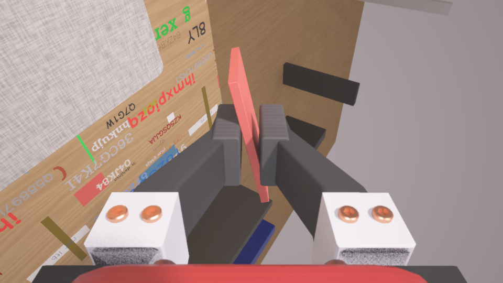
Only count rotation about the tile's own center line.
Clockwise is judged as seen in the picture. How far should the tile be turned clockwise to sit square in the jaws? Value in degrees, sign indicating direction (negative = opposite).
13
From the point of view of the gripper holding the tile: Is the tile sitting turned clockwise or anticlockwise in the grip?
anticlockwise
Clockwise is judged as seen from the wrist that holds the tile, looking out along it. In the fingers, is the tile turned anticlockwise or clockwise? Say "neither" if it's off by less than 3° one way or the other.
anticlockwise
